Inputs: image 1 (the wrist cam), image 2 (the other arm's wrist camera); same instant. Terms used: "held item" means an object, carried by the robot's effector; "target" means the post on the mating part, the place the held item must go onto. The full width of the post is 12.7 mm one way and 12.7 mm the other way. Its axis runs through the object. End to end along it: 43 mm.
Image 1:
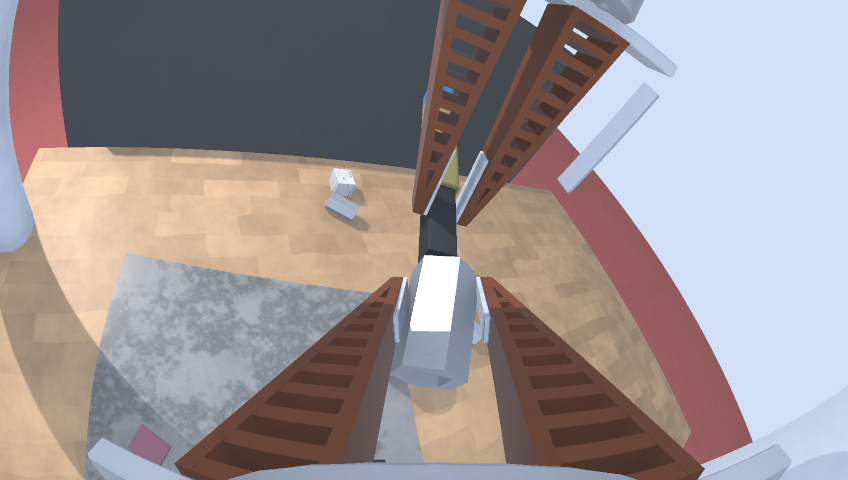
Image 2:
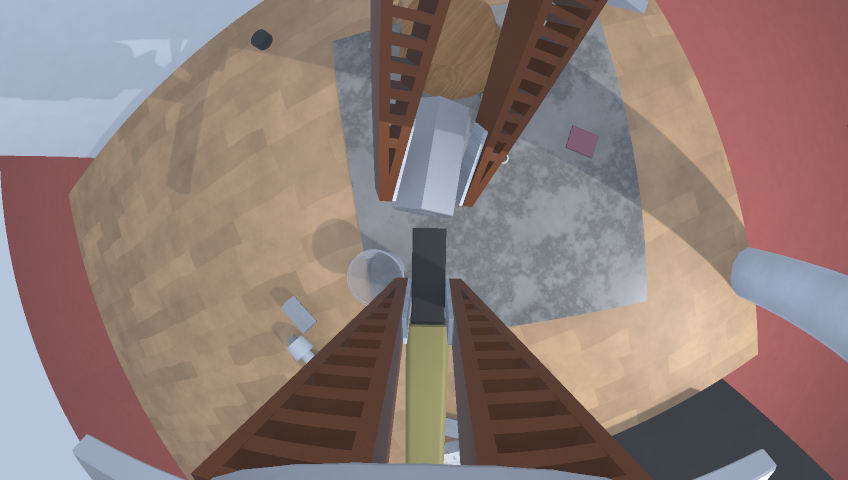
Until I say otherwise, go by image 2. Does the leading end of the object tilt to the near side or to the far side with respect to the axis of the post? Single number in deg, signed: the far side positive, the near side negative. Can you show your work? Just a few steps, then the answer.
Leading end at [422, 212]
30 mm back along its center line: [434, 139]
If it were straight, that would be at [423, 138]
The difference has a component of 0.3 px to the near side
At about 0.75 px/mm, that's 0.3 / 0.75 = 0.4 mm
Its rear end leans asin(0.4 / 30) = 1° that way, so its leading end points to the far side
So: 1
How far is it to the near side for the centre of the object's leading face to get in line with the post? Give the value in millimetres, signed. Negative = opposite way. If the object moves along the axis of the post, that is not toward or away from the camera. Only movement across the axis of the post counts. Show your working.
Image 2: leading end at [422, 212], post at [429, 228]
Image 1: leading end at [445, 273], post at [437, 260]
Let g be the gap along the axis, d the offset away from image 2's camera, and s the offset to the right in image 2
s ≈ -2.9 mm
In image 2 it looks 6.3 mm out along the axis: 1.0 g - 0.05 d = 6.3
In image 1 it looks 5.2 mm out along the axis: 0.85 g + 0.49 d - 0.2 s = 5.2
Solving: g = 6.2 mm, d = -1.4 mm
So: -1.4
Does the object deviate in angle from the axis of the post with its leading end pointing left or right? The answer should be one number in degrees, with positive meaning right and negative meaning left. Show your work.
Leading end at [422, 212]
30 mm back along its center line: [434, 139]
If it were straight, that would be at [423, 138]
The difference has a component of 10.8 px right
At about 2.49 px/mm, that's 10.8 / 2.49 = 4.3 mm
Its rear end leans asin(4.3 / 30) = 8° that way, so its leading end points left
So: -8
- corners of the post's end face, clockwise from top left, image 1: [428, 248], [458, 255], [445, 270], [417, 264]
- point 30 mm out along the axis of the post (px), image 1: [436, 329]
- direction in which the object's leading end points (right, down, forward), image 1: [0.16, -0.77, 0.62]
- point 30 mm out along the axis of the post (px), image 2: [430, 154]
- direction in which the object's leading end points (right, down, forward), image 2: [-0.16, 0.99, -0.01]
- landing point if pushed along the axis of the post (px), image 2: [422, 228]
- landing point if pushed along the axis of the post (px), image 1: [445, 260]
